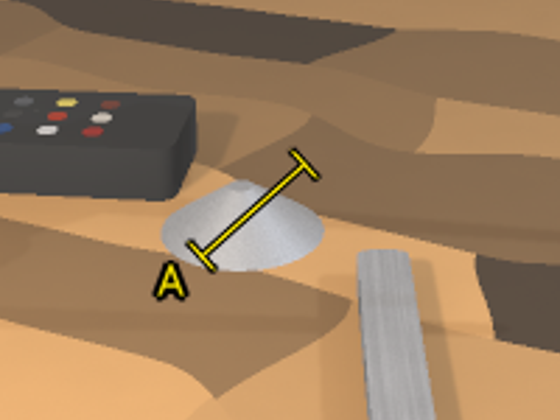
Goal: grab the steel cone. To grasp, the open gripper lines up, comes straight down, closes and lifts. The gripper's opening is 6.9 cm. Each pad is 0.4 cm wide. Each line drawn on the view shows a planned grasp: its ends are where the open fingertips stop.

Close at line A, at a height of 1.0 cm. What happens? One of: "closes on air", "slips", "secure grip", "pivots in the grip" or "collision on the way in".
slips
